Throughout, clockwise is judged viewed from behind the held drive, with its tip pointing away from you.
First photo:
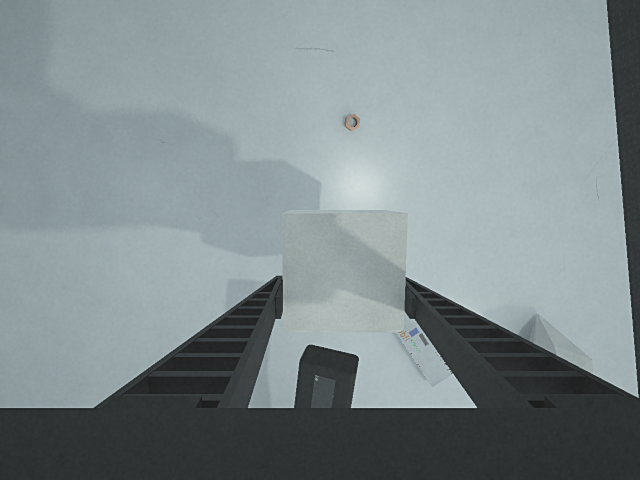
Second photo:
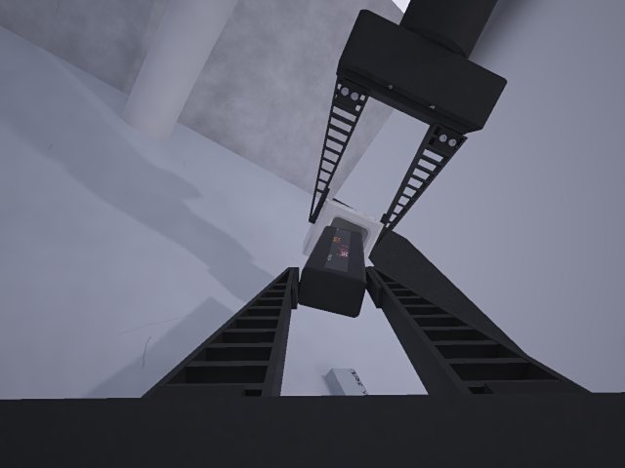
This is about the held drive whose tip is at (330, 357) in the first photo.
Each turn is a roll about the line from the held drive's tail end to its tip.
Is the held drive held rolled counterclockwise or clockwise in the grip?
clockwise
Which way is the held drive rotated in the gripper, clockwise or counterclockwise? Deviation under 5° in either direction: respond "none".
clockwise
